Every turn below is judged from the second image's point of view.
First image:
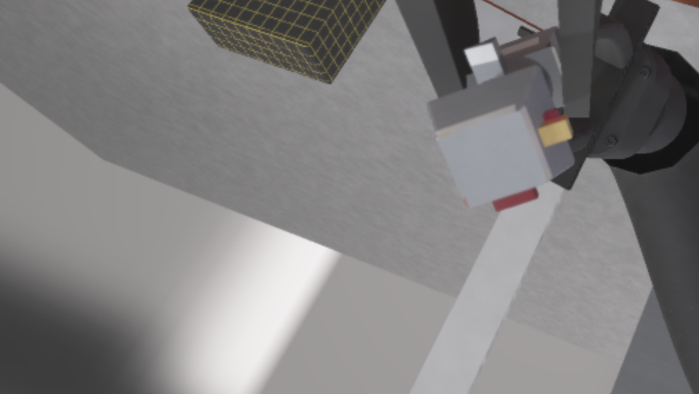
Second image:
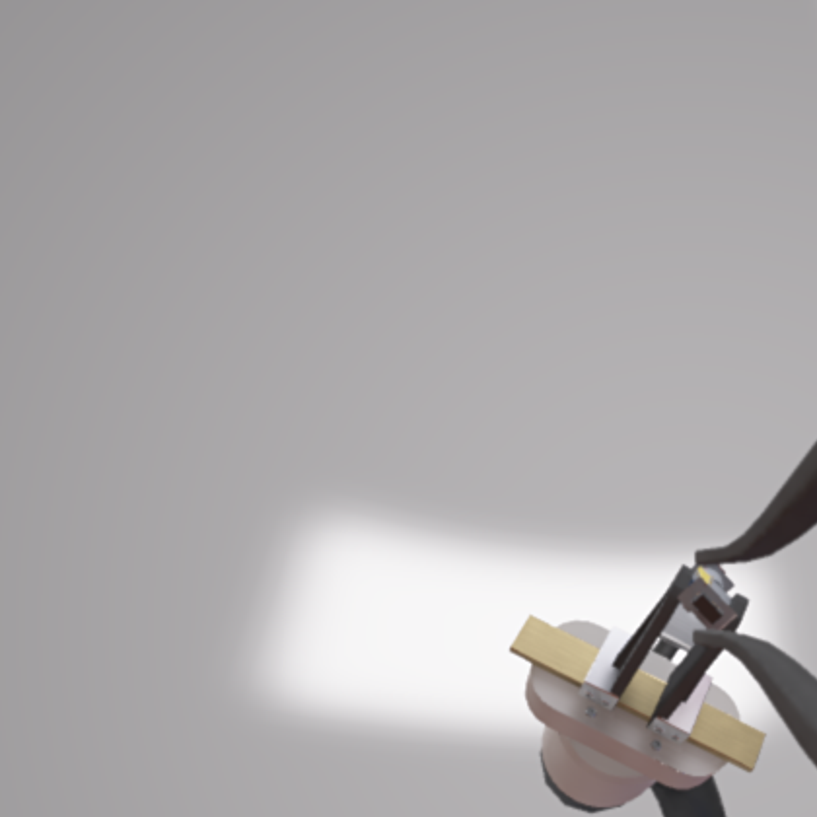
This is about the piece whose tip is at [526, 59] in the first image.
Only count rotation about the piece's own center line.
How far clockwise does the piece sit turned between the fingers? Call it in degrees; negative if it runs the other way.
19

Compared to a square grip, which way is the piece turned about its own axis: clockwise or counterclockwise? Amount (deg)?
Clockwise, 19°

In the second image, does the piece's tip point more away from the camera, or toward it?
Toward
